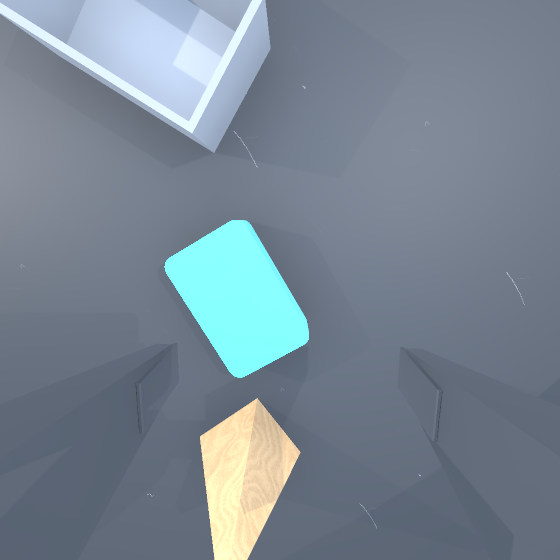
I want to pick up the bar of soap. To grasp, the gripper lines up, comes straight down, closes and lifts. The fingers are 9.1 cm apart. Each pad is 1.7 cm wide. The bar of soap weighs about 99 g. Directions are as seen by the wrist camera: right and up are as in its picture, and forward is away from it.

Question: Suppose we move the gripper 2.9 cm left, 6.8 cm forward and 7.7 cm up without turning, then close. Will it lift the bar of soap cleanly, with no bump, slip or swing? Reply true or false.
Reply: false

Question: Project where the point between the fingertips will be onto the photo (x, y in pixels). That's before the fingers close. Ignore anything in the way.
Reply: [238, 212]

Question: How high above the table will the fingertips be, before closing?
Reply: 1.2 cm

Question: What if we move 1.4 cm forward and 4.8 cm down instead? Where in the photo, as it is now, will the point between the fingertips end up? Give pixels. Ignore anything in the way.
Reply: [286, 462]

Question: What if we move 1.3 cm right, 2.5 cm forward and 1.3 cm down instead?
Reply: [312, 379]
